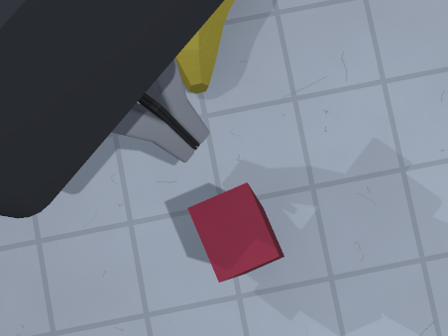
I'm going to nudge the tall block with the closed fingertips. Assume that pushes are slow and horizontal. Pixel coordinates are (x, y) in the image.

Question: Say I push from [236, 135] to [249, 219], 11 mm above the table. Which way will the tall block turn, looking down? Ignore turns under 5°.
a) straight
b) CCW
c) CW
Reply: a
